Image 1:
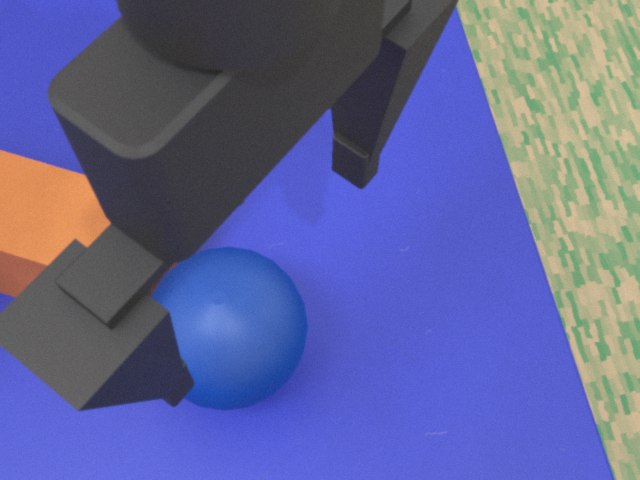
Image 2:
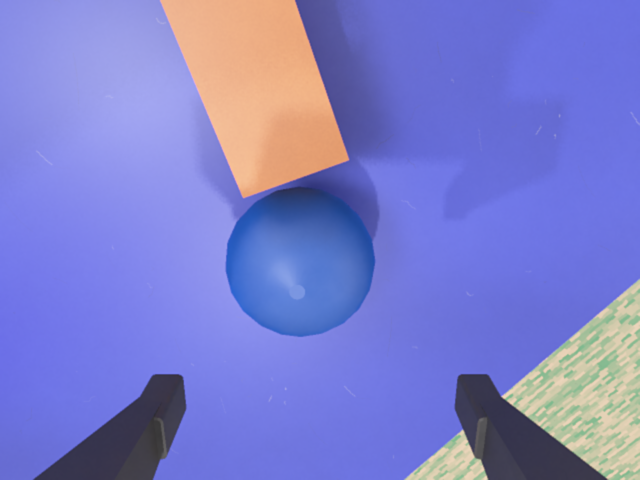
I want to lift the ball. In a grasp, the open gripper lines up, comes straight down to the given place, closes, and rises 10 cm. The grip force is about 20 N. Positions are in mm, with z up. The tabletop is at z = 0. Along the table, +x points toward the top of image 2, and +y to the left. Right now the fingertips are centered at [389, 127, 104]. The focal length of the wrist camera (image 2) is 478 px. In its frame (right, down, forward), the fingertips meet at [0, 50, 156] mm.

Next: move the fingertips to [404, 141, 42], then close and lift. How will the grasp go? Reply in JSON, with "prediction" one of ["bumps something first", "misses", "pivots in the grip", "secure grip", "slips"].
{"prediction": "secure grip"}

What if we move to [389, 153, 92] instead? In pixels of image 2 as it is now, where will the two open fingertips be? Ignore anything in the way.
[120, 370] and [371, 370]

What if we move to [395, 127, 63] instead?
[211, 317] and [429, 317]

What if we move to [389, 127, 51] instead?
[217, 317] and [421, 317]

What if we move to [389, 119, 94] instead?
[216, 375] and [471, 375]

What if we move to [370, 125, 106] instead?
[192, 443] and [457, 443]

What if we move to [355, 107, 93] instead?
[254, 452] and [492, 452]

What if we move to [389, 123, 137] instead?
[167, 468] and [506, 468]
